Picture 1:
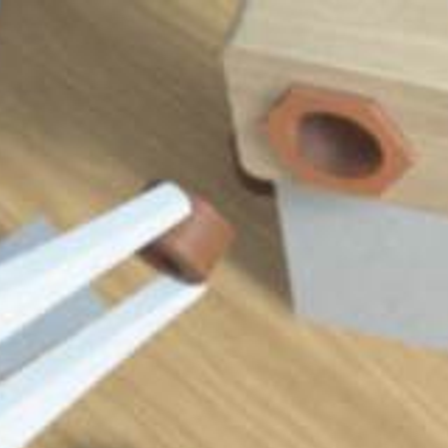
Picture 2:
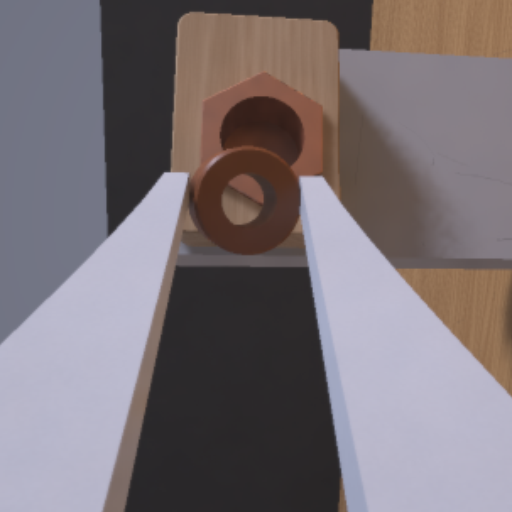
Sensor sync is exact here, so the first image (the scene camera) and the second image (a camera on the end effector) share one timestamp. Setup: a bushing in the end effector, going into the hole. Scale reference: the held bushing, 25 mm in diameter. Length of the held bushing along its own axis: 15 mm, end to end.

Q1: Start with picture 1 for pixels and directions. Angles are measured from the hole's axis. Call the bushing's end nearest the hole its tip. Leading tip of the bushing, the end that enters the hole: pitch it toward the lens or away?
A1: Away
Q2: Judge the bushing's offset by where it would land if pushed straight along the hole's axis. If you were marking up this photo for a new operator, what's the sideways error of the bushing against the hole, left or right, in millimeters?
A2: Left, 28.5 mm
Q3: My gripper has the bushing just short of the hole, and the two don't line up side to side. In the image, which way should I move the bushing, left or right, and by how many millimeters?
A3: Right, 28.5 mm
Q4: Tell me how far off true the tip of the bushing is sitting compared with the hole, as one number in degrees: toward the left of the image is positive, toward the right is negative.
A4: -10°
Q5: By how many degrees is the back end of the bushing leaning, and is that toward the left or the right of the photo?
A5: 10°, toward the left.
